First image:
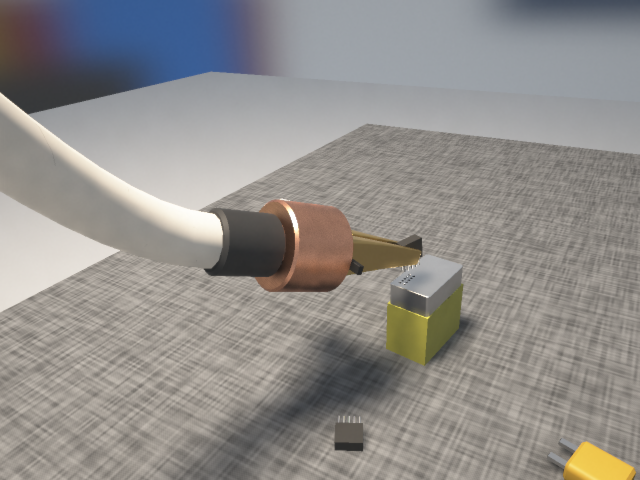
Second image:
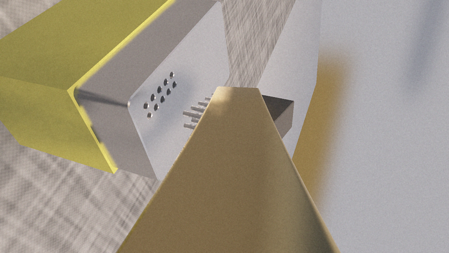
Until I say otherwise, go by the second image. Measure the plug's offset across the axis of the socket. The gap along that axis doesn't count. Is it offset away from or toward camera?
Away
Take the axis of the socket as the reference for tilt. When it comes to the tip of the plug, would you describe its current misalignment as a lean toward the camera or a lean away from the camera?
Away
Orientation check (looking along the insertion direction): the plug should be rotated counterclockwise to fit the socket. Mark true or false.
True
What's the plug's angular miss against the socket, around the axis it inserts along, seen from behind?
18 degrees clockwise
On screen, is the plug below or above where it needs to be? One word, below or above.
below
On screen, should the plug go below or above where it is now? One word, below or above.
above
